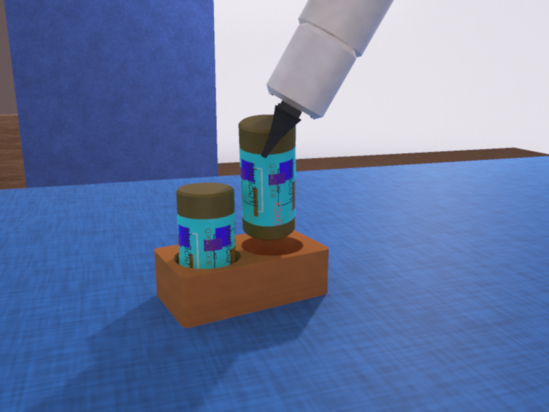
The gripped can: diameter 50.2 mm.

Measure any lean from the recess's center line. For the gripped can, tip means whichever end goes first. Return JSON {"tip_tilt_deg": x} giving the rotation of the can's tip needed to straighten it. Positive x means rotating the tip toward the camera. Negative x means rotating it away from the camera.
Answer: {"tip_tilt_deg": 11}
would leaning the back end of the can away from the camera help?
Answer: yes
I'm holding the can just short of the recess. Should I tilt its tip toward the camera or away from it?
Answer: Toward the camera.
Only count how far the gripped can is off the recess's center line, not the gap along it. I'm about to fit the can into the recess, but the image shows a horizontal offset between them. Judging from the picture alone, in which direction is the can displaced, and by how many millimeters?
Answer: Left, 3.0 mm.
